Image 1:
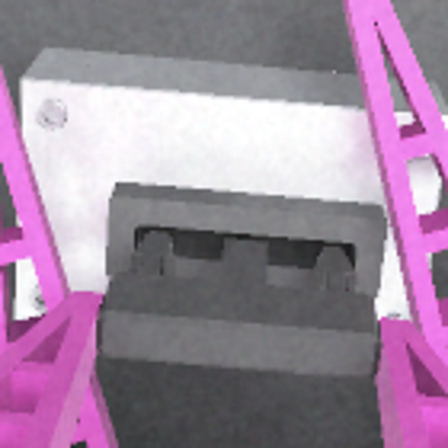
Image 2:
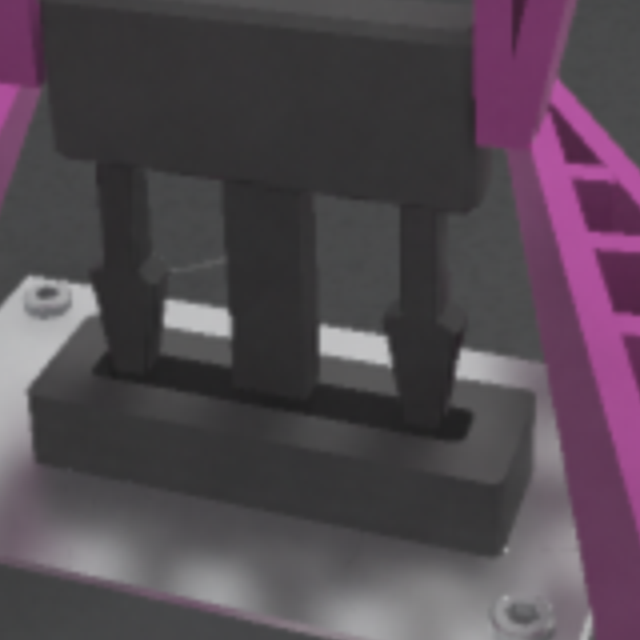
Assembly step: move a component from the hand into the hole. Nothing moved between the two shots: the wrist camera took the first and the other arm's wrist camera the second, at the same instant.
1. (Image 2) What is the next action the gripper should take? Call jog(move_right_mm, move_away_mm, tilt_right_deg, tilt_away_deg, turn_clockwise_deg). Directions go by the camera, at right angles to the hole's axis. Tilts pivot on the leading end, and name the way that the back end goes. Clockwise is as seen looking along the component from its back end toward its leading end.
jog(0.0, 0.1, 0, 0, 0)
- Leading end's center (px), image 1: (245, 250)
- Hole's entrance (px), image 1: (245, 248)
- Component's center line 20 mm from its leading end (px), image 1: (242, 295)
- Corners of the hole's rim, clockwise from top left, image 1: (135, 224), (358, 243), (354, 272), (133, 253)
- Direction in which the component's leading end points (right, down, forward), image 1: [0.02, -0.35, 0.94]
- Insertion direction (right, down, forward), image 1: [0.02, -0.35, 0.94]
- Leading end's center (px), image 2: (277, 385)
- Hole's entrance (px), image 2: (278, 392)
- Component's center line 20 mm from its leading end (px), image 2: (268, 201)
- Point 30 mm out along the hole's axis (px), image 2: (265, 111)
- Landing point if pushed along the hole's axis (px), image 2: (277, 392)
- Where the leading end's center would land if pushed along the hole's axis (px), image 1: (245, 249)

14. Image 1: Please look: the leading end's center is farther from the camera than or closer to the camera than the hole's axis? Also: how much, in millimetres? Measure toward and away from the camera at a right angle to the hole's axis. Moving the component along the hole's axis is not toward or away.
0.1 mm farther
